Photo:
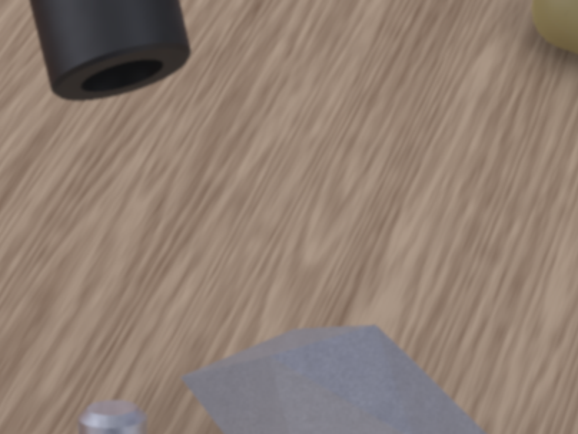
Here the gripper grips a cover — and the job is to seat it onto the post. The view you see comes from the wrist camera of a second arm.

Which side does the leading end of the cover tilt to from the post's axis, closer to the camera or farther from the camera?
Closer
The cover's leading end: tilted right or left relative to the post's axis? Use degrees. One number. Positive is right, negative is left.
12
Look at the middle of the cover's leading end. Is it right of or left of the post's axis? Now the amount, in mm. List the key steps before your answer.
Leading end at (121, 76), post at (112, 407)
Gap along the axis ≈ 24.7 mm
Pushed straight on, it lands at (130, 407)
Its miss has a component of 18.0 px right
Scale that way ≈ 12.29 px/mm
Offset = 18.0 / 12.29 = 1.5 mm
So: Right, 1.5 mm
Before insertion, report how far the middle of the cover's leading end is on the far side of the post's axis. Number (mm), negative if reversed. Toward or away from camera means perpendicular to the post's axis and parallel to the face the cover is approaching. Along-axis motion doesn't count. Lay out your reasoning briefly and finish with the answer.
Leading end at (121, 76), post at (112, 407)
Gap along the axis ≈ 24.7 mm
Pushed straight on, it lands at (130, 407)
Its miss has a component of 0.6 px closer to the camera
Scale that way ≈ 3.75 px/mm
Offset = 0.6 / 3.75 = 0.2 mm
So: -0.2
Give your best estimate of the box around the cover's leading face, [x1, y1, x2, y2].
[52, 46, 191, 102]
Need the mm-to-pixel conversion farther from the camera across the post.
3.7
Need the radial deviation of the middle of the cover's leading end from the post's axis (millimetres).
1.5 mm
